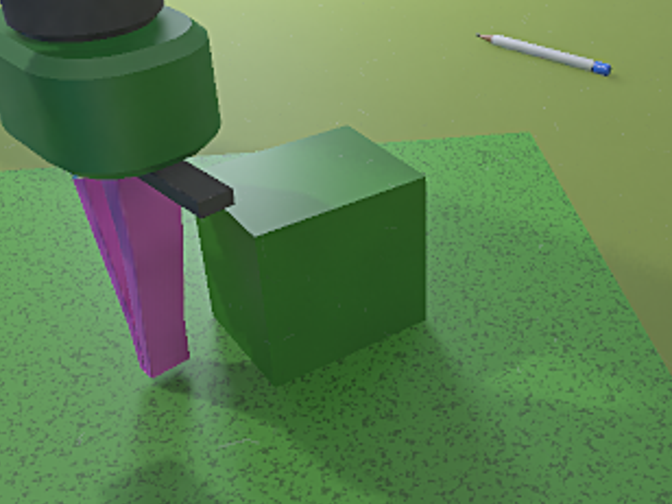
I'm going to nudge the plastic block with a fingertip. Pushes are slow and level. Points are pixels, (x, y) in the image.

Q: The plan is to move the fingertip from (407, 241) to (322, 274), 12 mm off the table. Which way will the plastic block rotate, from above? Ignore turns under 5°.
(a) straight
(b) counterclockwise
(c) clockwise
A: b
